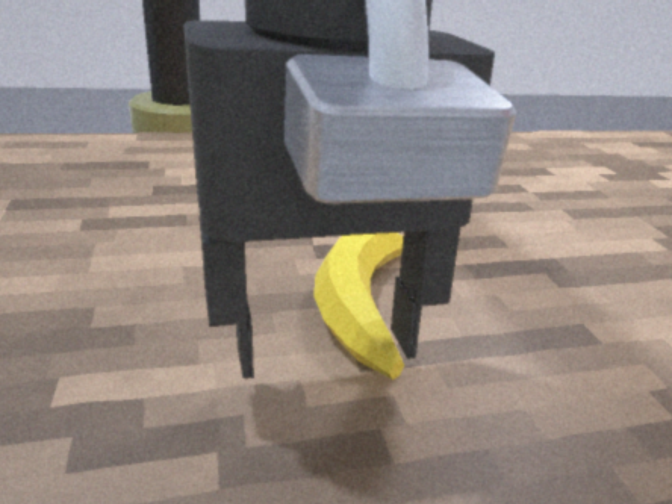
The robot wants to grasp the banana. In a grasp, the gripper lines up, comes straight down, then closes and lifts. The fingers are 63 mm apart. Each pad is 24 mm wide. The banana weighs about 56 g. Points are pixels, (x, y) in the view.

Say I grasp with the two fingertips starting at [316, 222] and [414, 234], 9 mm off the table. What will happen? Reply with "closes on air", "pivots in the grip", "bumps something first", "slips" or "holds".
slips
